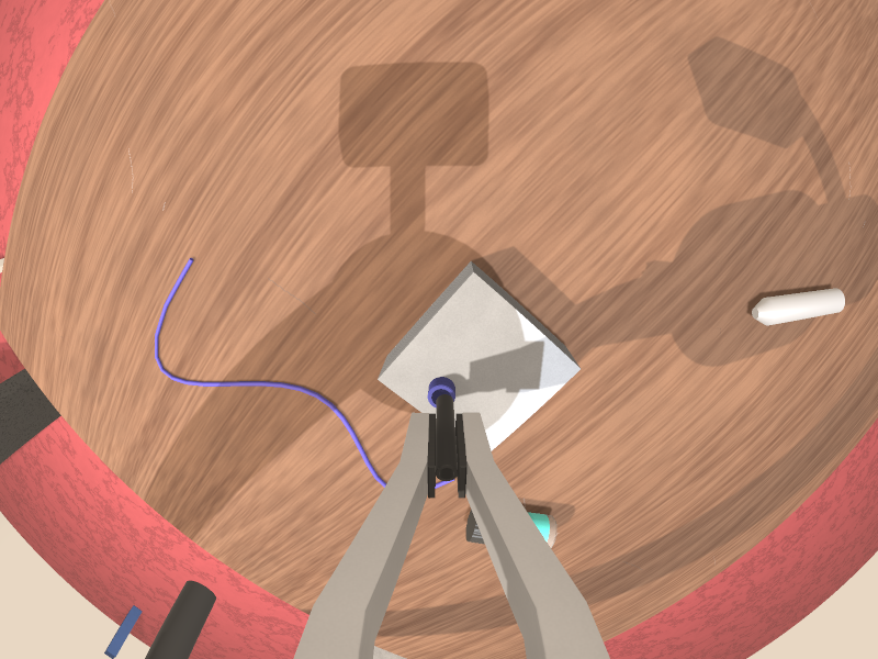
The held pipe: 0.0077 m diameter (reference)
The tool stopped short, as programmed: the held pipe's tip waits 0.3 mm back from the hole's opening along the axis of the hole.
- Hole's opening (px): (441, 397)
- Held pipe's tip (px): (444, 401)
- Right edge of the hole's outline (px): (451, 398)
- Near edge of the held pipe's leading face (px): (445, 394)
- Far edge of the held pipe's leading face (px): (444, 409)
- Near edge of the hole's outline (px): (441, 389)
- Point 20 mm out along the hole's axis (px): (439, 422)
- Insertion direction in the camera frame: [0.04, -0.34, 0.94]
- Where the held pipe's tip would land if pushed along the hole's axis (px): (444, 401)

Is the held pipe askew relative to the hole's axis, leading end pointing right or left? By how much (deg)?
2° left

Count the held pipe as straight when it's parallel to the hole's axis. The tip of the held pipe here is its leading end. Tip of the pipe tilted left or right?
Left

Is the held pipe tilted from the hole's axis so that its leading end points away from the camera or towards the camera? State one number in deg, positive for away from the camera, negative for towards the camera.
-1

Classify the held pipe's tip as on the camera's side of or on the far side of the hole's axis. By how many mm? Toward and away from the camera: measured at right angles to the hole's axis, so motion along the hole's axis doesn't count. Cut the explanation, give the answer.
1.8 mm to the far side

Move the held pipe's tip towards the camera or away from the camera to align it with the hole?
Towards

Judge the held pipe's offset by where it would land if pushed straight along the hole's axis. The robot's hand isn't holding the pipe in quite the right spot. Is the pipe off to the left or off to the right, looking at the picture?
It's off to the right.

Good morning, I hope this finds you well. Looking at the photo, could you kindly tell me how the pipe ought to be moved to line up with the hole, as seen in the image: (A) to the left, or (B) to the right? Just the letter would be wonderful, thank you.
A
